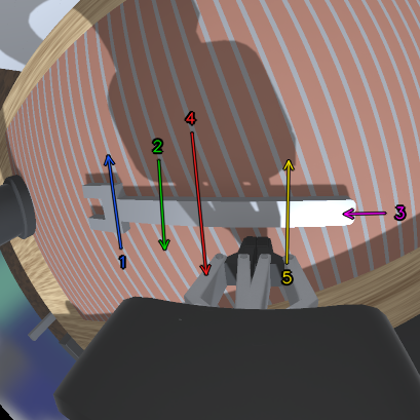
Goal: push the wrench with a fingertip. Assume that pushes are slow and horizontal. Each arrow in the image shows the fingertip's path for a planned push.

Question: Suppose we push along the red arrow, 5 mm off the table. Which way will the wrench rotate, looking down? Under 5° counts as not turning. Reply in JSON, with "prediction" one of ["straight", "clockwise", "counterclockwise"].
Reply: {"prediction": "clockwise"}

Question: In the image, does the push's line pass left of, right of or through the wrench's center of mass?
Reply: Right of it

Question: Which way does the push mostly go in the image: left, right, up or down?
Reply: down

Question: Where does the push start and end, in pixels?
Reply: From (192, 132) to (206, 274)
